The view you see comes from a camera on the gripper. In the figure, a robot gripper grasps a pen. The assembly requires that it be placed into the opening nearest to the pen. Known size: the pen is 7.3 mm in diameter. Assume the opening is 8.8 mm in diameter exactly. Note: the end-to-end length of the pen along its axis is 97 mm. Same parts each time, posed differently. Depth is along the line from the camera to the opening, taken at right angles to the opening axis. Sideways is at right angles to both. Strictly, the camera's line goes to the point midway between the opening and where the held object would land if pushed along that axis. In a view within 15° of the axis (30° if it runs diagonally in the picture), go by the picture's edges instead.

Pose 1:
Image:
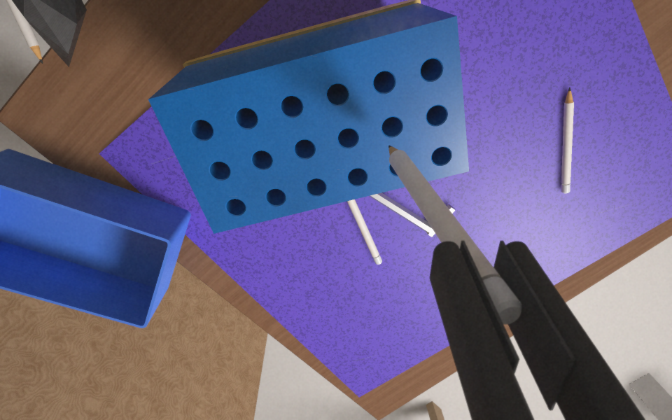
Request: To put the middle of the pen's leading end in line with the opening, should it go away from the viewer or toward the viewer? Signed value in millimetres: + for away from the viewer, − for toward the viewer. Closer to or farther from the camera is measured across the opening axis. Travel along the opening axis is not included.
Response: -2.0
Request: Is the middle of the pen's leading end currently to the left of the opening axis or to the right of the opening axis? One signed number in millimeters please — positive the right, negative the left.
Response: -4.6
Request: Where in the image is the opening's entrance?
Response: (392, 127)
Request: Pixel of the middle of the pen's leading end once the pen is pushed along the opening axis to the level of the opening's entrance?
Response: (384, 135)
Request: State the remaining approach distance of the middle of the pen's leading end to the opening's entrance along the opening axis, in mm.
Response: 11.8 mm

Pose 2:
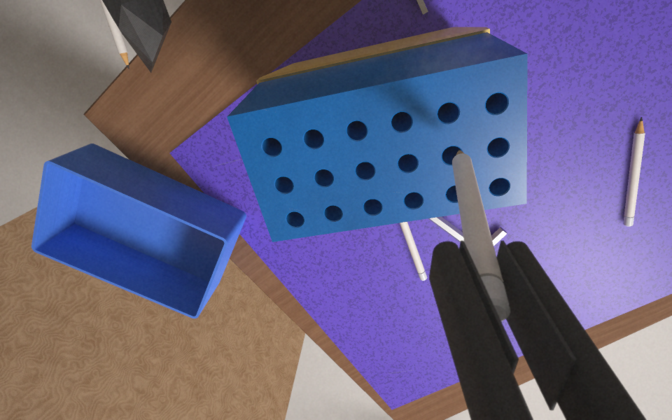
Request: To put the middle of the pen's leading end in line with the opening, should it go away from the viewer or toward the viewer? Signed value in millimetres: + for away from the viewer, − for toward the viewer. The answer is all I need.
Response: 5.7
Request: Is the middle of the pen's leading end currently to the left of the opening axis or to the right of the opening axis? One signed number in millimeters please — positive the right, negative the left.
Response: 3.6
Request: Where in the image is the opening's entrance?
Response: (452, 155)
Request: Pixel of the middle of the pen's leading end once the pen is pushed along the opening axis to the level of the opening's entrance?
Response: (454, 141)
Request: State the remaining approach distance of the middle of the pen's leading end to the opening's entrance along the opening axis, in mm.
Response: 9.9 mm

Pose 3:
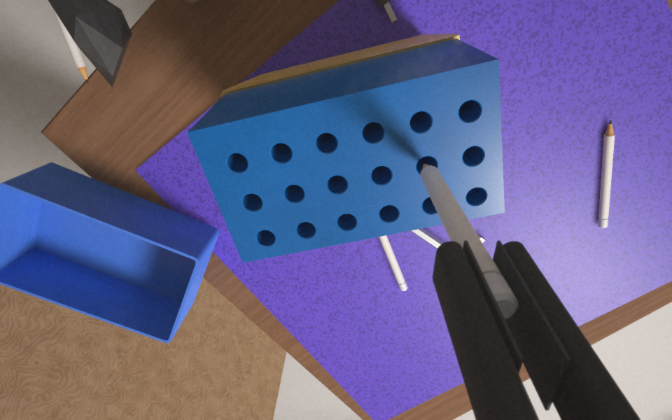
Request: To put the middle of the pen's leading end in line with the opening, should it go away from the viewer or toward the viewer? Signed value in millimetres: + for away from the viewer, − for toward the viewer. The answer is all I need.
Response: 1.6
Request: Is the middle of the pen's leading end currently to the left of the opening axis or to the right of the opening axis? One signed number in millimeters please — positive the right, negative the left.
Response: -0.7
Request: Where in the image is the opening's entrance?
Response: (426, 166)
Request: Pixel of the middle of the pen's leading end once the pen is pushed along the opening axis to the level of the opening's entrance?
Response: (423, 163)
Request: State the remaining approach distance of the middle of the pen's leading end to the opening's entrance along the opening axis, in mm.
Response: 0.2 mm

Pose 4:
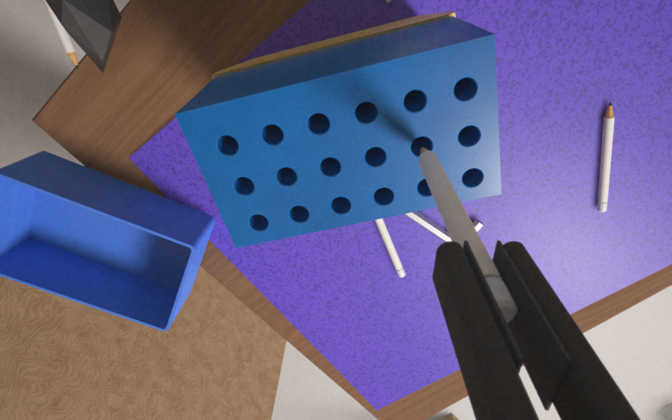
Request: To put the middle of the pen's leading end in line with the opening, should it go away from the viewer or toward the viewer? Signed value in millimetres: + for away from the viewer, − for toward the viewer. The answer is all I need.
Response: 0.0
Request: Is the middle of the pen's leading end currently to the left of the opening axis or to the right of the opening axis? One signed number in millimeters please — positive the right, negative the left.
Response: 0.0
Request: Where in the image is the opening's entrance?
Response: (421, 146)
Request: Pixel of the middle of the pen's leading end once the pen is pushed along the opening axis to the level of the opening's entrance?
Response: (421, 146)
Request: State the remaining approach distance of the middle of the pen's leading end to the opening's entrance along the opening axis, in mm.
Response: 0.1 mm
